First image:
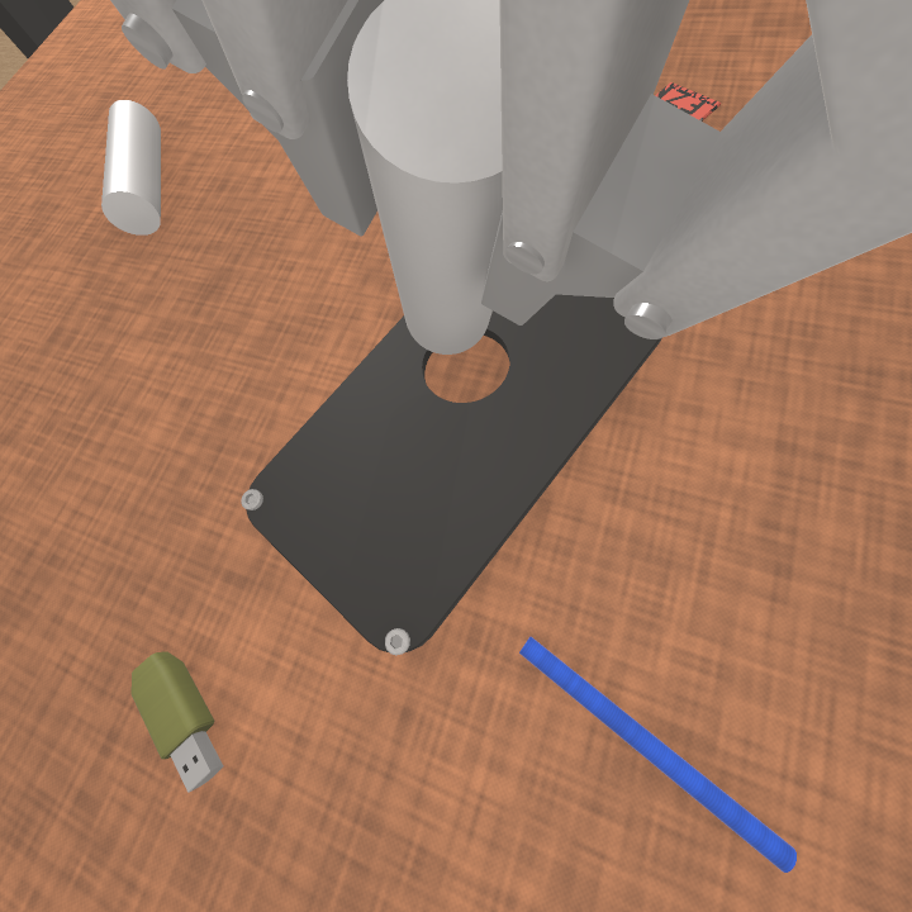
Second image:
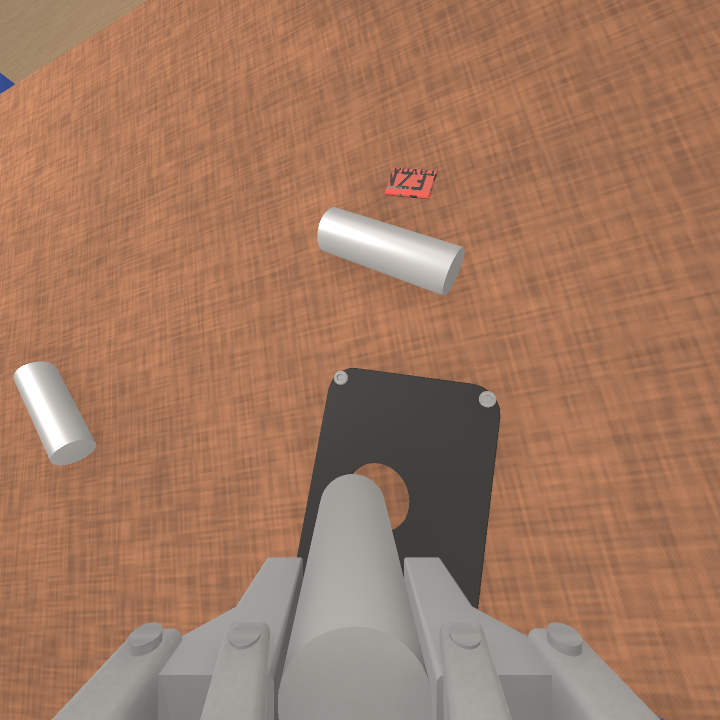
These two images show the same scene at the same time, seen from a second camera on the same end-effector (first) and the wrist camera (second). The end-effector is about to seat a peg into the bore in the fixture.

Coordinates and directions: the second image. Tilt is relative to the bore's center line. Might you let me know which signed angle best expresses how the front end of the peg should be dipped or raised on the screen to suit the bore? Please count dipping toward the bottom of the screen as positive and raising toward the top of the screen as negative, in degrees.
+11°

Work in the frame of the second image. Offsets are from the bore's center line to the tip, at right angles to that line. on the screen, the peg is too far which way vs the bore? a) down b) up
b

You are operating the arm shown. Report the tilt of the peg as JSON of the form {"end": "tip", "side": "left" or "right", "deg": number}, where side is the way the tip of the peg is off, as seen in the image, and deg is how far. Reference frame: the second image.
{"end": "tip", "side": "left", "deg": 17}

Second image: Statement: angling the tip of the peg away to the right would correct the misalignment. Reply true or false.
true

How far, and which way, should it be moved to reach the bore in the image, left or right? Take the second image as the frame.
2.7 mm right
